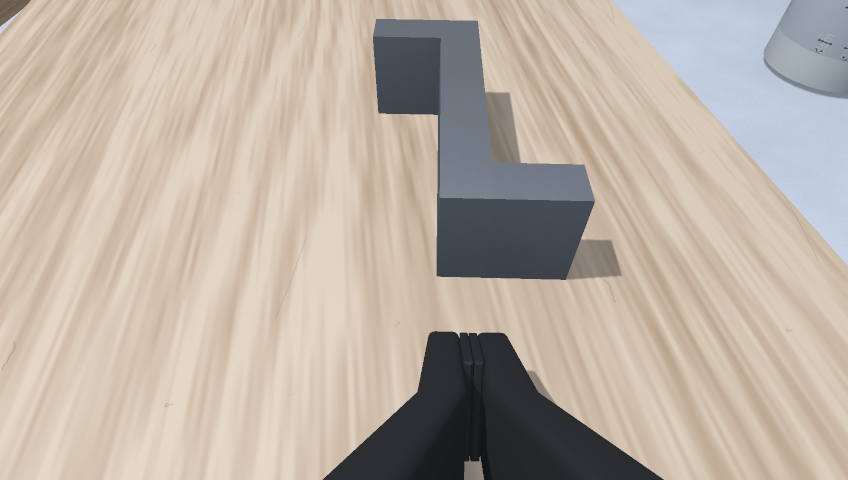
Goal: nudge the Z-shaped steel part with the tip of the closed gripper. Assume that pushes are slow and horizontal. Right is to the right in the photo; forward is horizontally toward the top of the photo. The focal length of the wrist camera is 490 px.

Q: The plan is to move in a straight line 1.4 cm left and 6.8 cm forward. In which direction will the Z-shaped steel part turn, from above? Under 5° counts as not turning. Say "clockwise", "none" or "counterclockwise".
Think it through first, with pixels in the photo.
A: The push goes from [466, 376] to [413, 187].
In the photo, it goes mostly up.
The center of mass is at [459, 133]. Projected to the push's height, it's at [458, 145].
The push's line passes left of the center of mass.
Pushing up, left of the center of mass, turns it clockwise.
Answer: clockwise

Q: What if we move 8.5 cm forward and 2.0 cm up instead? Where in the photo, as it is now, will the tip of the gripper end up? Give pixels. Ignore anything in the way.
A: [456, 109]

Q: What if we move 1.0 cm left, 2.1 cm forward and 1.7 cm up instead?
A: [427, 264]
